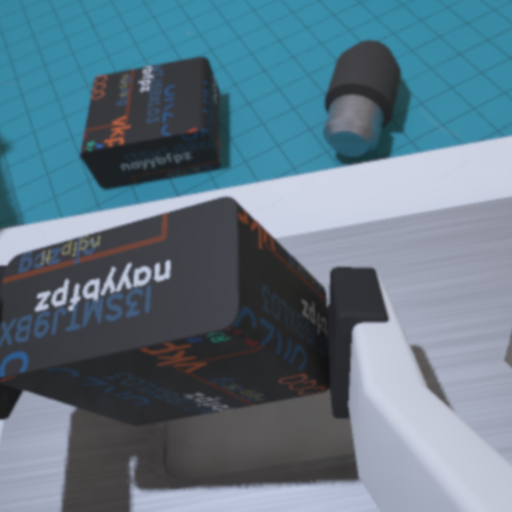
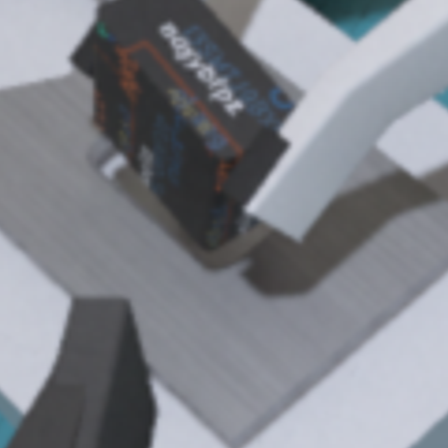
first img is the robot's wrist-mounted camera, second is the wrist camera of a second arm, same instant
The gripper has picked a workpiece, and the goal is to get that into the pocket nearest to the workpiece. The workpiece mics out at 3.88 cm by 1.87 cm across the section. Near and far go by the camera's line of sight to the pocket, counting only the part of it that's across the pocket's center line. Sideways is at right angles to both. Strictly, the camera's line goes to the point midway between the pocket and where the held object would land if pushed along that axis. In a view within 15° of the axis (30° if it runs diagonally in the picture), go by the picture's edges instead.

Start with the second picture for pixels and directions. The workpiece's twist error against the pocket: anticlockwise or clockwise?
The twist error is clockwise.
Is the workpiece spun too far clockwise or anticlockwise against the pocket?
clockwise
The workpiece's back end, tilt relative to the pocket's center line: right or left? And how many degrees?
Right, 12°
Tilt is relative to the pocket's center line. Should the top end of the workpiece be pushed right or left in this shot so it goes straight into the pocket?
Left.
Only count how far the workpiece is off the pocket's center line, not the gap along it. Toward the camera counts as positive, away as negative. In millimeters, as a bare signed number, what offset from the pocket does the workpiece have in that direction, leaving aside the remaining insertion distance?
6
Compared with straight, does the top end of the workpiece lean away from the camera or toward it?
toward
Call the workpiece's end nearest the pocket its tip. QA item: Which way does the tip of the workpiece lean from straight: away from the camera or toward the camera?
The tip leans 9° away from the camera.
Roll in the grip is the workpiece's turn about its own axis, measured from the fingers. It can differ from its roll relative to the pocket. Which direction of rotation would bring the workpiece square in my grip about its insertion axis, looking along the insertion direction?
Clockwise
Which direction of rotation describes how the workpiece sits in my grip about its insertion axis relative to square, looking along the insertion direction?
Counterclockwise
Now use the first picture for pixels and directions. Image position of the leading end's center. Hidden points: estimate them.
(226, 354)
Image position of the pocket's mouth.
(272, 398)
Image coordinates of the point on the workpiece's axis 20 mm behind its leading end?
(163, 318)
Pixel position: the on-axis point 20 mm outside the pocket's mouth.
(247, 351)
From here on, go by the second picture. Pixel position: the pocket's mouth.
(191, 179)
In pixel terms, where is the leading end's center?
(184, 163)
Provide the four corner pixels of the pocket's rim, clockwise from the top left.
(87, 154), (168, 97), (298, 204), (217, 267)
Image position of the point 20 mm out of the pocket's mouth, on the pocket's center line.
(175, 116)
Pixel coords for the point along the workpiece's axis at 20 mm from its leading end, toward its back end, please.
(192, 105)
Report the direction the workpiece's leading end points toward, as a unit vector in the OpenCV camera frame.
[-0.24, 0.45, 0.86]
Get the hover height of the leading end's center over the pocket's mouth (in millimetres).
13 mm
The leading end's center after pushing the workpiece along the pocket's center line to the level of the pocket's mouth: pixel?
(194, 202)
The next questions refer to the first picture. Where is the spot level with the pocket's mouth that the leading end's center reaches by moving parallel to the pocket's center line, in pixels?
(243, 383)
